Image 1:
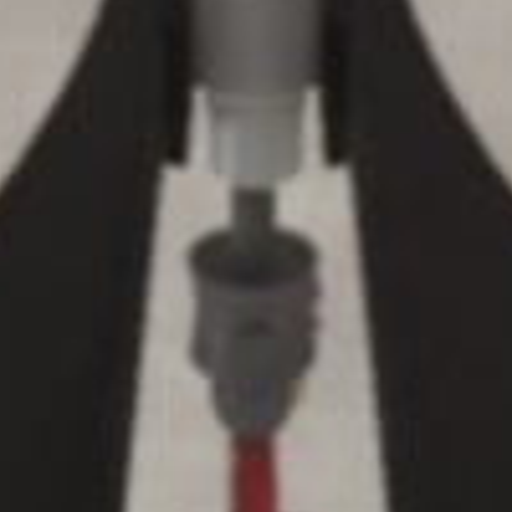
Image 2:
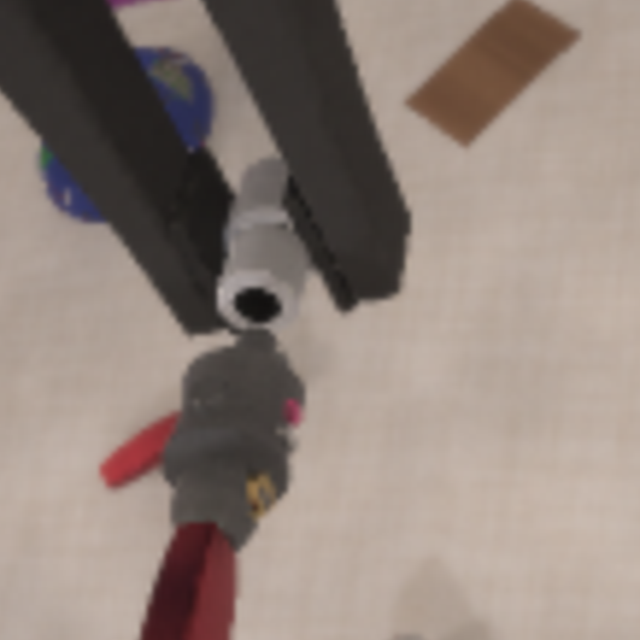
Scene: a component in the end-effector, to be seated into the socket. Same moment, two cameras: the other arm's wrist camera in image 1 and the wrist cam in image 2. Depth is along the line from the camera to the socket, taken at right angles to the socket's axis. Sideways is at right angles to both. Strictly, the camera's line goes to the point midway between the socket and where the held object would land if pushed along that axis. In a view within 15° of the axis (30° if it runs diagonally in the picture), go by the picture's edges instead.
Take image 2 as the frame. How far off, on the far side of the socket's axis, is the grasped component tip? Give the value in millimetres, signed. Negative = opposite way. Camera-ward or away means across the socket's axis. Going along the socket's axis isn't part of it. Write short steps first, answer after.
Image 2: tip at (257, 340), socket at (257, 305)
Image 1: tip at (252, 185), socket at (255, 167)
Let g be the gap along the axis, d the offset away from image 2's camera, and s the offset to the right in image 2
s ≈ 1.2 mm
In image 2 it looks 4.2 mm out along the axis: 0.71 g + 0.71 d = 4.2
In image 1 it looks 2.1 mm out along the axis: 0.9 g - 0.36 d - 0.24 s = 2.1
Solving: g = 3.6 mm, d = 2.3 mm
Final answer: +2.3

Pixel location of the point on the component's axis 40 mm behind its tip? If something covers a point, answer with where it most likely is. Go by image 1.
(253, 478)

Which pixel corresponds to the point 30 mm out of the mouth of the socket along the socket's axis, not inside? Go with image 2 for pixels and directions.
(210, 488)

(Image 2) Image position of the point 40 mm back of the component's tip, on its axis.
(194, 600)

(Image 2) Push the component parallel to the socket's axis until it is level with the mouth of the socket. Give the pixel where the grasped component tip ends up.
(262, 320)

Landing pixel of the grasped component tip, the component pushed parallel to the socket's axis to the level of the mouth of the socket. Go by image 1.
(252, 157)
